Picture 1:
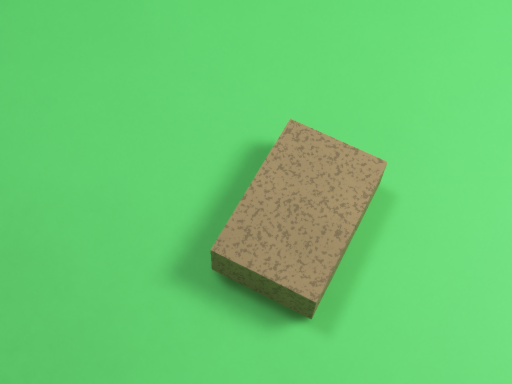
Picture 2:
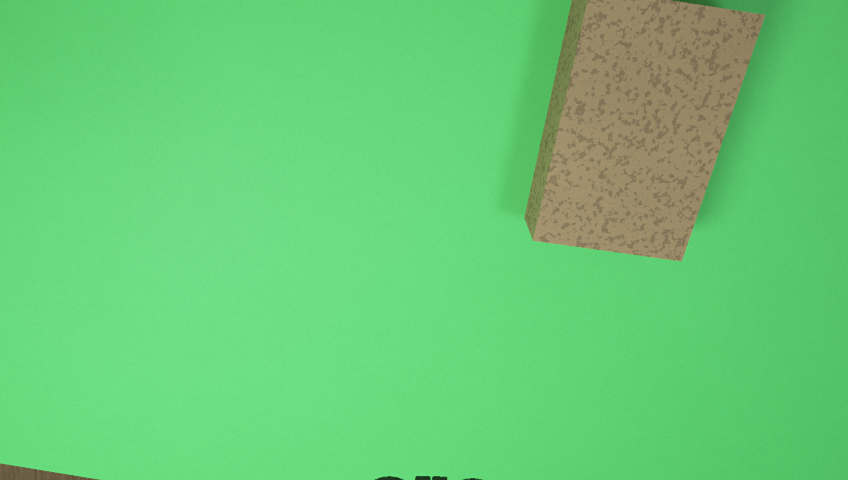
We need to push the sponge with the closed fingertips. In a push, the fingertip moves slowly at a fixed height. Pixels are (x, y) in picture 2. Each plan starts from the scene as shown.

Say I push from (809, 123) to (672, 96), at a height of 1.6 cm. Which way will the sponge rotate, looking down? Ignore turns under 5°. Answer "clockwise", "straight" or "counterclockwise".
counterclockwise

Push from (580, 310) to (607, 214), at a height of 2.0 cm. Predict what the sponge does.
It slides along with almost no turn.

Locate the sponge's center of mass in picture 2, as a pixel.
(629, 129)
